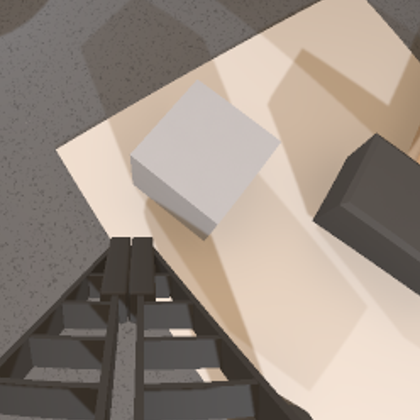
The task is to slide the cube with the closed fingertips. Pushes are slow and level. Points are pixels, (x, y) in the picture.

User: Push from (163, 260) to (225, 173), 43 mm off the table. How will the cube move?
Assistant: It slides, and turns counterclockwise by about 30° (seen from above).
